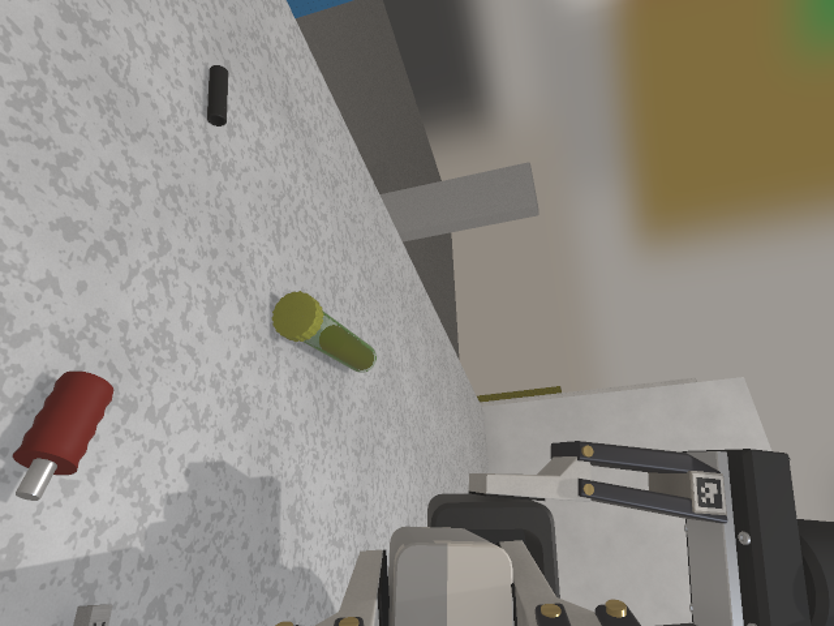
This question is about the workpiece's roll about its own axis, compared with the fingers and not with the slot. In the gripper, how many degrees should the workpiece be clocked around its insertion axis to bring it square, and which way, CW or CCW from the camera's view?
6° CCW
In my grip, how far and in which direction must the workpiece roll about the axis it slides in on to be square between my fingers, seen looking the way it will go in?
6° counterclockwise
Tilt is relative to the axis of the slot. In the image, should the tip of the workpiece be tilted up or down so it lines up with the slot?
up
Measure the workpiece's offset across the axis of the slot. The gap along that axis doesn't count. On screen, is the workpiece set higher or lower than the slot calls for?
higher
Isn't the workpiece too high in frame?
Yes
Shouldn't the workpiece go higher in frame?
No
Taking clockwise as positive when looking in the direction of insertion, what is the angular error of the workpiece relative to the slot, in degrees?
2°
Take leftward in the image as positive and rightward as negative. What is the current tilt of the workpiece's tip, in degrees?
4°
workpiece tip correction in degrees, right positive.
4
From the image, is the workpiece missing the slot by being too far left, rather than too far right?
Yes
